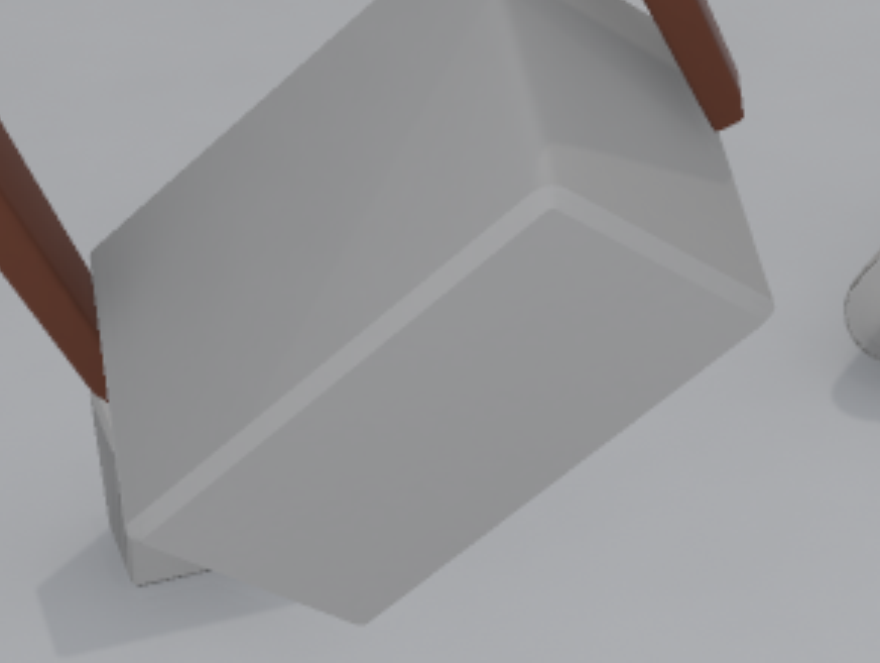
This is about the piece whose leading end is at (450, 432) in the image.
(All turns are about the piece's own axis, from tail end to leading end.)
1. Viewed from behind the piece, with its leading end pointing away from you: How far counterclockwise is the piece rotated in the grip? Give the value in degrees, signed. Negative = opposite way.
-20.0

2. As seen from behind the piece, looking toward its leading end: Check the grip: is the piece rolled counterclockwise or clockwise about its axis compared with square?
Clockwise
